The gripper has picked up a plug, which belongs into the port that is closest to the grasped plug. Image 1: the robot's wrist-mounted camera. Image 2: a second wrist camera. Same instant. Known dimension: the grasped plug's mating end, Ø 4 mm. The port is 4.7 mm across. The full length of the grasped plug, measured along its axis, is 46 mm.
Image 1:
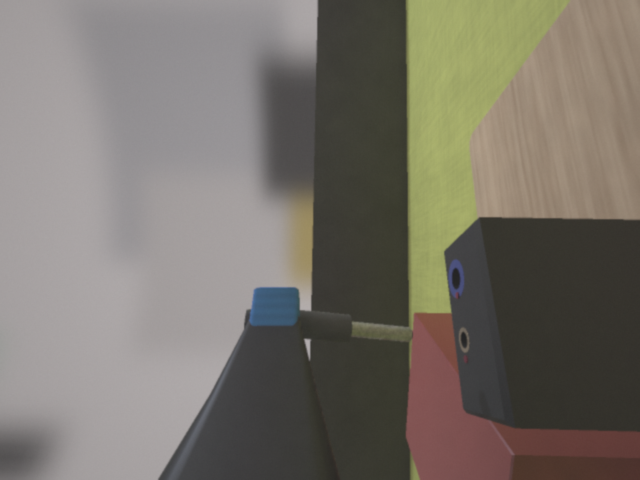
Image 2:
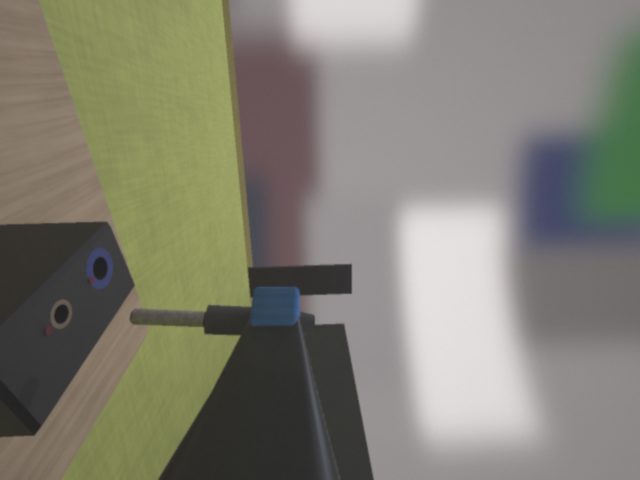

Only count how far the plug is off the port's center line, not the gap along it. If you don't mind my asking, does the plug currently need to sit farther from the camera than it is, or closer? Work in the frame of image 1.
farther
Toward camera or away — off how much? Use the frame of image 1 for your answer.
2.3 mm toward the camera.
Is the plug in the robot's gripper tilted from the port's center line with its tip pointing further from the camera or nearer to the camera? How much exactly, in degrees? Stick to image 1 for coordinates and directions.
further, 9°
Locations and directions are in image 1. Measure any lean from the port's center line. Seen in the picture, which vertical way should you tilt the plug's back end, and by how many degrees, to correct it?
Down, 4°
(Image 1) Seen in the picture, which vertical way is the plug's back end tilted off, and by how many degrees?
Up, 4°
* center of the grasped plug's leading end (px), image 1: (410,334)
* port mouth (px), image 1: (464,339)
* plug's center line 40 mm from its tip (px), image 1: (267,320)
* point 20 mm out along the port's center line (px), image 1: (393,338)
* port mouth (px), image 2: (61,314)
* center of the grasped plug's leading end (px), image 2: (131,316)
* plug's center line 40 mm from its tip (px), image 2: (292,322)
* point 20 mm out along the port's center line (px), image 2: (145,311)
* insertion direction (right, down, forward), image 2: [-1.00, 0.03, -0.02]
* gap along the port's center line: 15.7 mm
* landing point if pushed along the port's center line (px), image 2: (67,318)
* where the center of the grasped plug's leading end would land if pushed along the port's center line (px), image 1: (467,336)
